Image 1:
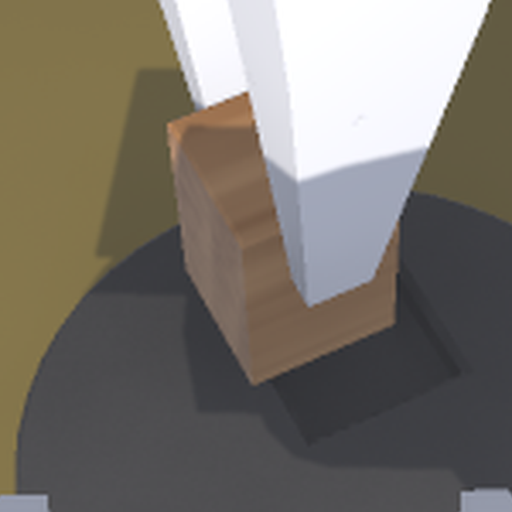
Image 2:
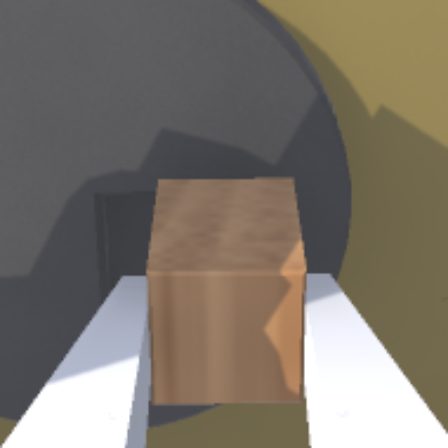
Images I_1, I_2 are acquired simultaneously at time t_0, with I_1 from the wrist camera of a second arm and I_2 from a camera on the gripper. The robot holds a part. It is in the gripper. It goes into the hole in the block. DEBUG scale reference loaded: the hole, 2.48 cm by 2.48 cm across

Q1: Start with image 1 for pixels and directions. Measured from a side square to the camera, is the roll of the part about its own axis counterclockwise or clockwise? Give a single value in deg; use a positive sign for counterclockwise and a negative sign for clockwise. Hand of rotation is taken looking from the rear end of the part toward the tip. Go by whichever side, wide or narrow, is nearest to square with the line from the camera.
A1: 24

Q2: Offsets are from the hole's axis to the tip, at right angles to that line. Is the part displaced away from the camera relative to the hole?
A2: Yes

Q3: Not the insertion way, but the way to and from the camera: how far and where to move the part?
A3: 6.2 mm closer to the camera

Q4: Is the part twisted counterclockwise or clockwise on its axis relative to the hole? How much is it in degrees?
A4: 0°
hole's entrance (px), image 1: (348,337)
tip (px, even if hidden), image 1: (288,298)
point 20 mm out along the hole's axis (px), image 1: (350,259)
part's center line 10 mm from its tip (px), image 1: (287,259)
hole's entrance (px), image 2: (173,260)
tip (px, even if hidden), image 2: (226,237)
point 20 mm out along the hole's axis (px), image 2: (169,316)
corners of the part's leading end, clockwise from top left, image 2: (161,181), (289,180), (287,291), (165,292)
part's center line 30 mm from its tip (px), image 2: (227,324)
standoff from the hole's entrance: 1.5 mm
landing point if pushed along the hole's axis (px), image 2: (226,234)
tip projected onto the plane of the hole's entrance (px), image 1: (288,304)

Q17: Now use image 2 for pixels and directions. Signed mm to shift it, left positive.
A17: 9.2 mm

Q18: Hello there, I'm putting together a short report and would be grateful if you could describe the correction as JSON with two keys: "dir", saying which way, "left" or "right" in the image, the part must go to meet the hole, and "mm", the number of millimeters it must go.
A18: {"dir": "left", "mm": 9.2}
